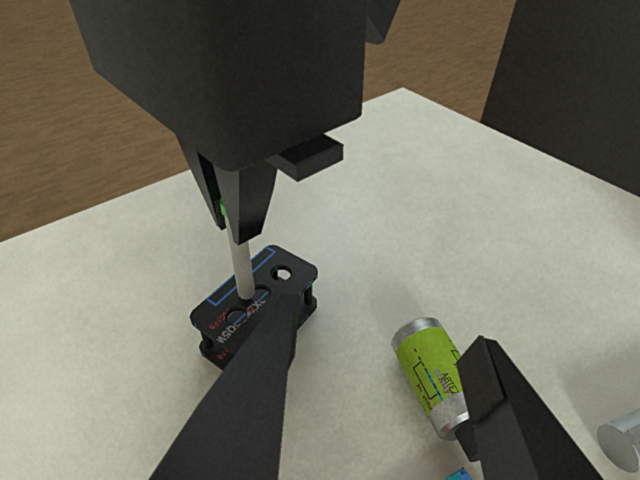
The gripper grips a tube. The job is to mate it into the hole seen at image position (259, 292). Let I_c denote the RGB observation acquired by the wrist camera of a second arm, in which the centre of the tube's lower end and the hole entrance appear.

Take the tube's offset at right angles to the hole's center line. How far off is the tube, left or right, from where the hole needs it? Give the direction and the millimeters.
7 mm left
